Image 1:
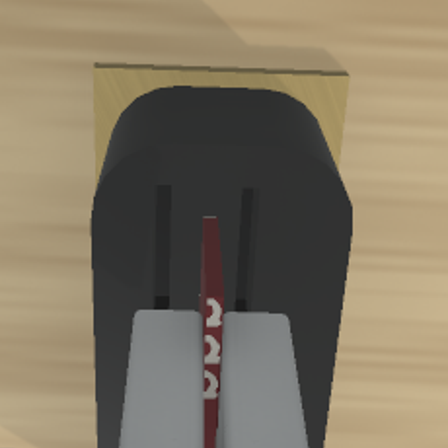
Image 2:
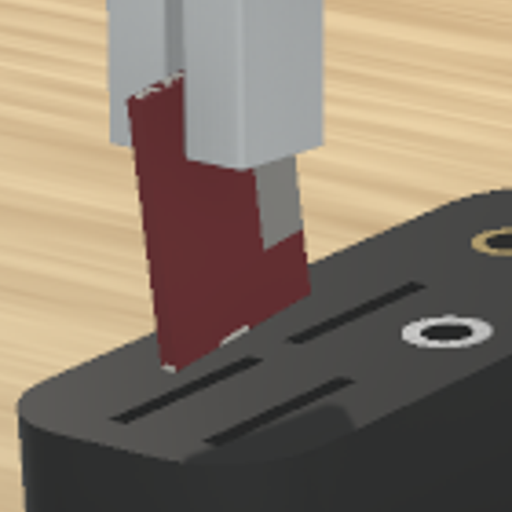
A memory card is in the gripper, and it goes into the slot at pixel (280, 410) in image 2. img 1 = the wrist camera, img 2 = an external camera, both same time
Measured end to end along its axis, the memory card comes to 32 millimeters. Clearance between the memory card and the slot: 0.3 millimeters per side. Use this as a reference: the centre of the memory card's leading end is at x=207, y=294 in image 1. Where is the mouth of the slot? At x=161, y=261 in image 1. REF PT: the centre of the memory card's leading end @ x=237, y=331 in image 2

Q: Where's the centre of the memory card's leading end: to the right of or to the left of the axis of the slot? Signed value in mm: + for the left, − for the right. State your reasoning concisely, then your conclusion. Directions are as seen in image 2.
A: Leading end at x=237, y=331, slot at x=280, y=410
Gap along the axis ≈ 7.4 mm
Pushed straight in, it lands at x=241, y=394
Its miss has a component of 38.3 px to the left
Scale that way ≈ 9.02 px/mm
Offset = 38.3 / 9.02 = 4.2 mm
Answer: 4.2
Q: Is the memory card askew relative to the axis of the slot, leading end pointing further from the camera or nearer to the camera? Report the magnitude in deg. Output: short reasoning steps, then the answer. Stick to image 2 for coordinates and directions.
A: If it were straight, the memory card would be seen about 71° from end-on
It's seen about 67° from end-on
Its tail end leans 71 - 67 = 4° nearer to the camera, so its leading end points further from the camera
Answer: Further, 4 degrees
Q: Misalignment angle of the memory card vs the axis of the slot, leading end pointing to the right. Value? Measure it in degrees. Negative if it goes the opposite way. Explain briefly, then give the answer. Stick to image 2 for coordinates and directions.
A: Leading end at x=237, y=331
10 mm back along its center line: x=227, y=249
If it were straight, that would be at x=232, y=246
The difference has a component of 5.2 px to the left
At about 9.1 px/mm, that's 5.2 / 9.1 = 0.6 mm
Its tail end leans asin(0.6 / 10) = 3° that way, so its leading end points to the right
Answer: 3
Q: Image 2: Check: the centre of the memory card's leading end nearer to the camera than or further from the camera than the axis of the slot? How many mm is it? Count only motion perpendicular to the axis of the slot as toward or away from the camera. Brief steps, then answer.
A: Image 2: leading end at x=237, y=331, slot at x=280, y=410
Image 1: leading end at x=207, y=294, slot at x=161, y=261
Let g be the gap along the axis, d the offset away from image 2's camera, and s the offset to the right in image 2
s ≈ -4.2 mm
In image 2 it looks 9.0 mm out along the axis: 0.94 g + 0.34 d = 9.0
In image 1 it looks 7.2 mm across the axis (right is positive): 0.69 d - 0.73 s = 7.2
Solving: g = 7.4 mm, d = 6.0 mm
Answer: Further, 6.0 mm
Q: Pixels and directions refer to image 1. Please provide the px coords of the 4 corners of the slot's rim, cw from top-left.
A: x=153, y=184, x=171, y=185, x=168, y=331, x=152, y=330
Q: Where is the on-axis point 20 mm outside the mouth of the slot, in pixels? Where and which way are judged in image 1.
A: x=156, y=321
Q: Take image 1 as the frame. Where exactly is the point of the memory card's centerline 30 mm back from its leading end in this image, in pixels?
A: x=210, y=384
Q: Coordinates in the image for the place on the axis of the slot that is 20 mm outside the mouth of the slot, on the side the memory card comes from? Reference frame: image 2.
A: x=270, y=239
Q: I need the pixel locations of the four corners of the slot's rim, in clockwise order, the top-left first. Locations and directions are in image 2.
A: x=200, y=441, x=339, y=376, x=357, y=380, x=219, y=446
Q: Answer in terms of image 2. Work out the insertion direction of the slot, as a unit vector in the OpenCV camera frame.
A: [0.00, 0.92, 0.40]
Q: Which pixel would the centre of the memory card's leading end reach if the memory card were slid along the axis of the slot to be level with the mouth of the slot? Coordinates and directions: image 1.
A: x=206, y=274
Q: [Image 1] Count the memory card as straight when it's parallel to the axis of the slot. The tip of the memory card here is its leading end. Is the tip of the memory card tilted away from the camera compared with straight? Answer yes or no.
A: yes
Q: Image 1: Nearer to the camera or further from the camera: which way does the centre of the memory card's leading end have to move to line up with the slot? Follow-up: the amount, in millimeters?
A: Nearer, 1.9 mm
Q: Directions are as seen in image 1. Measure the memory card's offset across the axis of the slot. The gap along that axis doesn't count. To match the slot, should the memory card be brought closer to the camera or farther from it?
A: Closer
